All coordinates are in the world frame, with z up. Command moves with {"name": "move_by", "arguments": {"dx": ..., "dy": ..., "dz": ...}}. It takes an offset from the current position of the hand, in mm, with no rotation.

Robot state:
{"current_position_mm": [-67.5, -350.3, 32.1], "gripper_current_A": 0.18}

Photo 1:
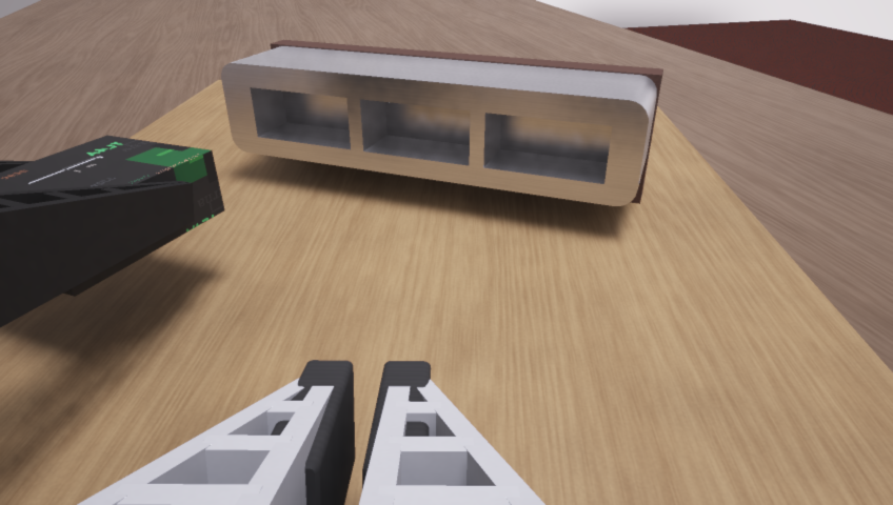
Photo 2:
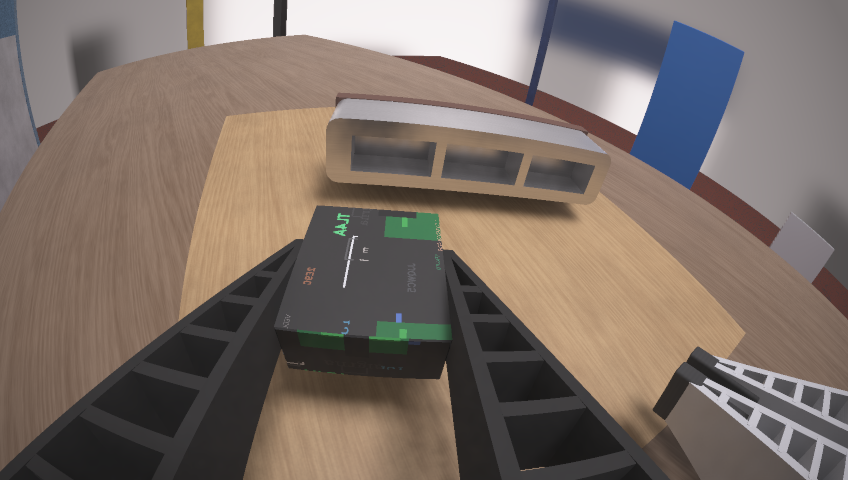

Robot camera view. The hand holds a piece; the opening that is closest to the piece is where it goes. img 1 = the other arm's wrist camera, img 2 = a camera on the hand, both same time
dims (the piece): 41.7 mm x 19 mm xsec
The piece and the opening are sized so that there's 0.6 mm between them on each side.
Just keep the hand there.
{"name": "move_by", "arguments": {"dx": 0.0, "dy": 0.0, "dz": 0.0}}
